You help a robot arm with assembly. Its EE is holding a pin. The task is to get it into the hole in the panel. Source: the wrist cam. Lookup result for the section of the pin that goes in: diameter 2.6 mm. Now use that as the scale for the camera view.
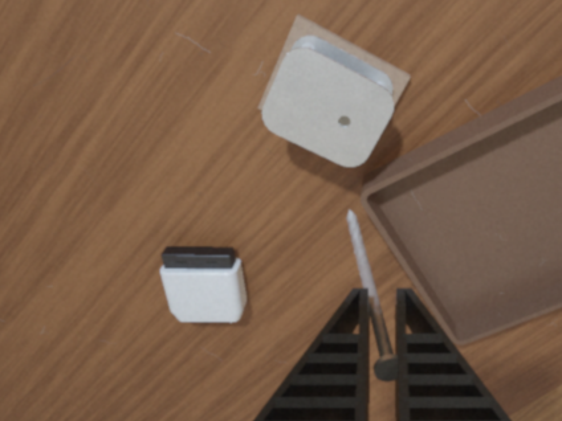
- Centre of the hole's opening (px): (344, 121)
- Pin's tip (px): (349, 210)
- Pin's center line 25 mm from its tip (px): (364, 266)
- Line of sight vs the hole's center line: 20.5 deg
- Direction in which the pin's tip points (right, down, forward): [-0.18, -0.50, 0.84]
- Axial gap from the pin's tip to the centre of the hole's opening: 51.3 mm
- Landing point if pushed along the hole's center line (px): (357, 137)
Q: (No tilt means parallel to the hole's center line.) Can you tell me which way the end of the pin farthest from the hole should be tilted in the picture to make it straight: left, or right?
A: Left
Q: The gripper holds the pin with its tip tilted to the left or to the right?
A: The tip is tilted to the left.
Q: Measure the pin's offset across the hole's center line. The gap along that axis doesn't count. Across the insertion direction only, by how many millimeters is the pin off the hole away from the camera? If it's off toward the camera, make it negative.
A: +5.0 mm
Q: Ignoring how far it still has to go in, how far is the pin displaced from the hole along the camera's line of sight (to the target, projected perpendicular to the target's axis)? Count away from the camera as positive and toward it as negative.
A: +5.0 mm
